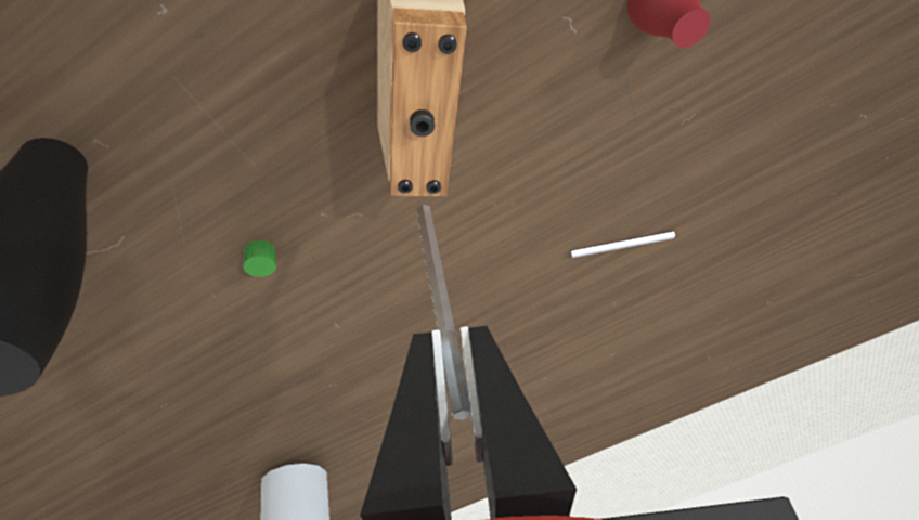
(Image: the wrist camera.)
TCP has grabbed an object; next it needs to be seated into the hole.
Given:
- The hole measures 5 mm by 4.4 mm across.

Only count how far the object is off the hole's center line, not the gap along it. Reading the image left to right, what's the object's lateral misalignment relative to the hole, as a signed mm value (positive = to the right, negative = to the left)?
-2.2 mm

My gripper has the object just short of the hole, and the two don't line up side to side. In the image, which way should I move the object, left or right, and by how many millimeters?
Right, 2.2 mm

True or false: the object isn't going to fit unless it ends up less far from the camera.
False

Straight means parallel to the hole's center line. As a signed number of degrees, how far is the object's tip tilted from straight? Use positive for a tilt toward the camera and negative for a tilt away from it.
-1.6°

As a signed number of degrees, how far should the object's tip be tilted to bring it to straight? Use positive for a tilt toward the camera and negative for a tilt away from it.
+1.6°

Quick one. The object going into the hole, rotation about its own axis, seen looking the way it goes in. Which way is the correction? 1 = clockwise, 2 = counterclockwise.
1

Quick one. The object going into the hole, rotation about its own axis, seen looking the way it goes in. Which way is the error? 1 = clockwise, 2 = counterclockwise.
2

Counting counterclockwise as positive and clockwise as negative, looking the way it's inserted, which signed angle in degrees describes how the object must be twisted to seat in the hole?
-9.2°

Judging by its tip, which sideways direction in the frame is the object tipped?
Left

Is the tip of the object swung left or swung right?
It's swung left.
